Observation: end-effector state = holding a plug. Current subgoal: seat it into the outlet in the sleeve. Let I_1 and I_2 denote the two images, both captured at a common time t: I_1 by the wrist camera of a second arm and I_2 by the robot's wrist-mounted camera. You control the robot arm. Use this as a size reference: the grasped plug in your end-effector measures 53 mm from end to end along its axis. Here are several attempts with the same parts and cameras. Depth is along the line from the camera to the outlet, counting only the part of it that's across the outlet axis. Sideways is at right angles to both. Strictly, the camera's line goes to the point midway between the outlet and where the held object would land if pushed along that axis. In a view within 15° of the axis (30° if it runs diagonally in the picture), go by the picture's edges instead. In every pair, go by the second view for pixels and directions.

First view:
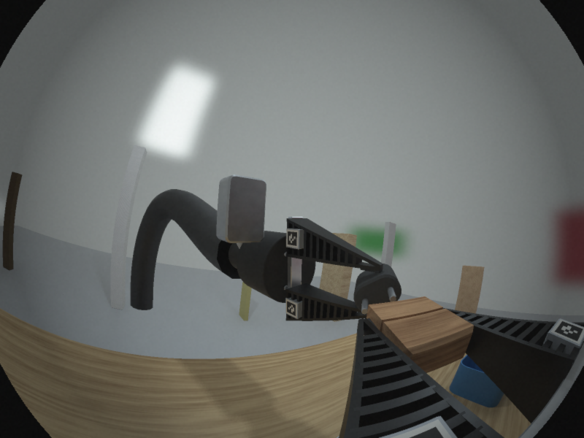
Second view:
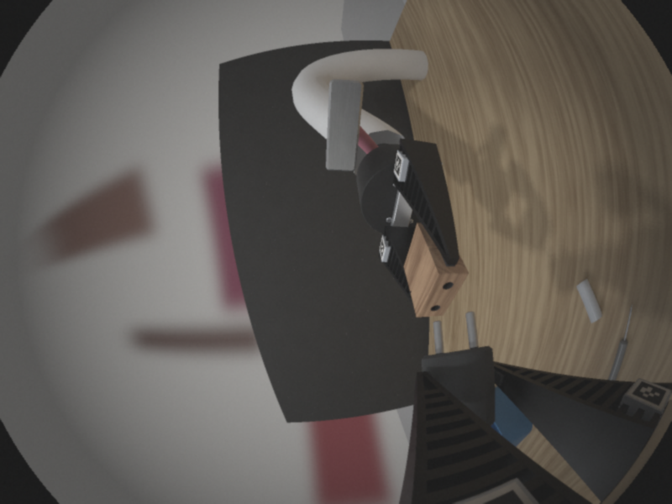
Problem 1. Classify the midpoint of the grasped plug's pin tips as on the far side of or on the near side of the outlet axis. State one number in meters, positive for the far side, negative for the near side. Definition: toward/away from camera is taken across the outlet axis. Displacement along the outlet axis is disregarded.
-0.0034
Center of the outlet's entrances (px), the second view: (441, 297)
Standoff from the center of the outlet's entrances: 0.0150 m

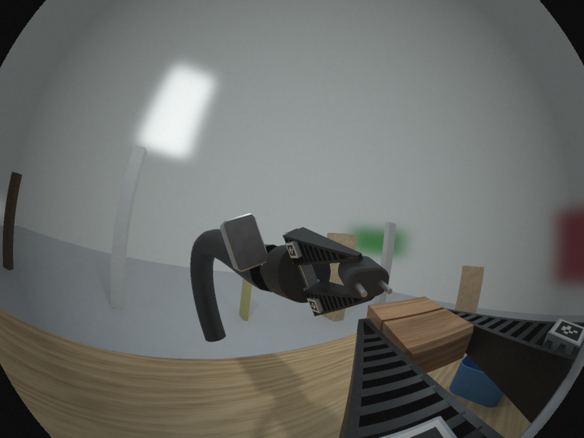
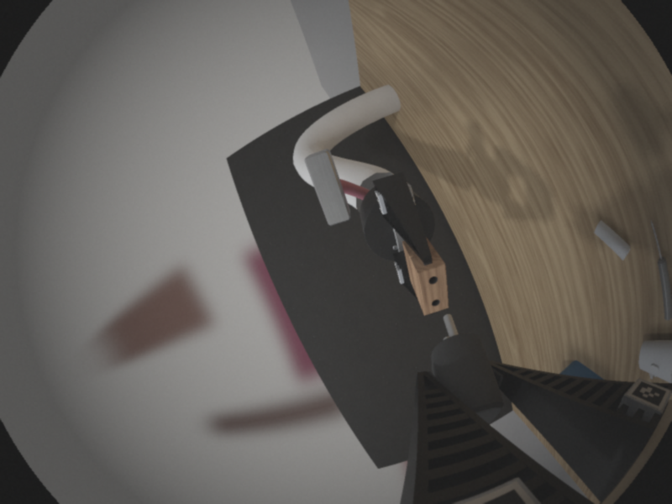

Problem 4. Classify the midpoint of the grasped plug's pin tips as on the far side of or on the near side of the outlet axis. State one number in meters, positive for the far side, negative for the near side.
+0.0002
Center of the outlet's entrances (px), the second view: (434, 292)
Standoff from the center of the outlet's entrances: 0.0291 m

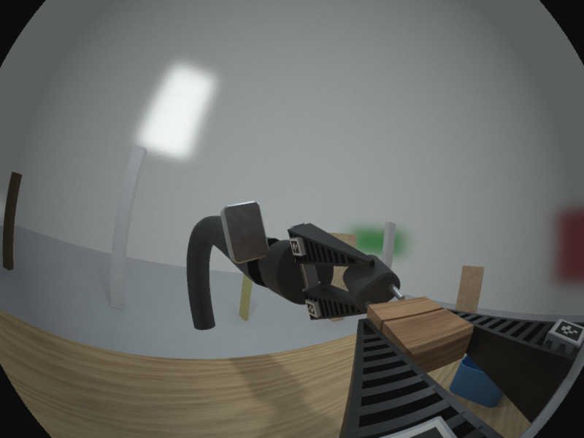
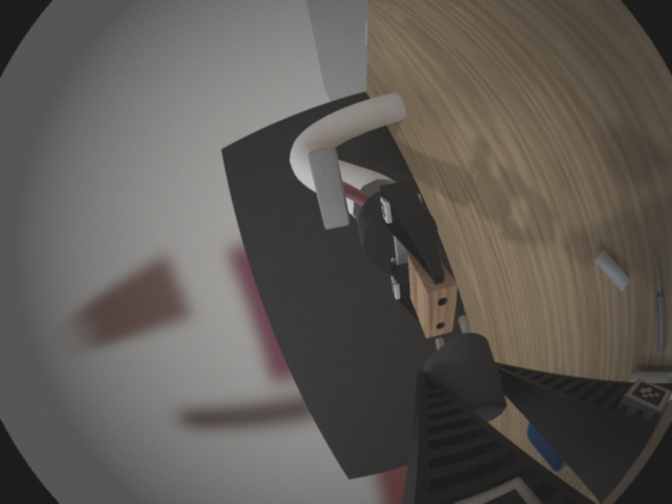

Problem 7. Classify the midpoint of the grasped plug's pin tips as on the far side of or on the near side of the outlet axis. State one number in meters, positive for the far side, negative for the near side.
+0.0020
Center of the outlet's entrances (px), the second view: (441, 314)
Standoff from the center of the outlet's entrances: 0.0109 m

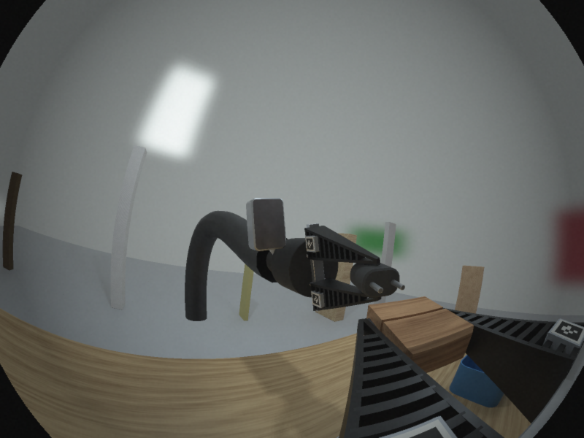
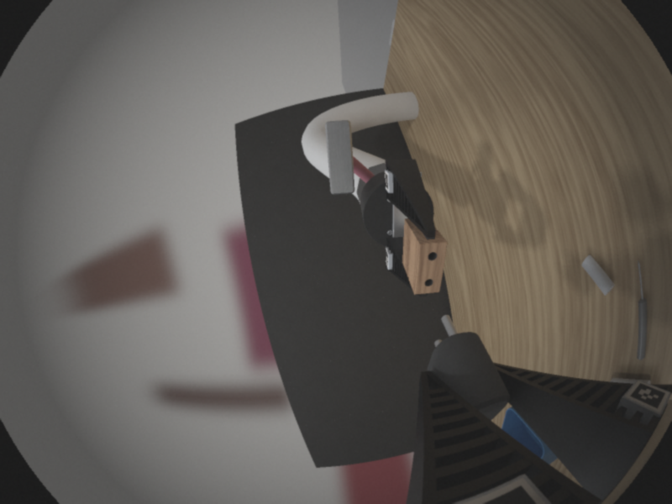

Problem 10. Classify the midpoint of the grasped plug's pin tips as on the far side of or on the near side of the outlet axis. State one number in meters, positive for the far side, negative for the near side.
+0.0129
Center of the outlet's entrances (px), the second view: (430, 270)
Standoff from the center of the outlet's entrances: 0.0350 m
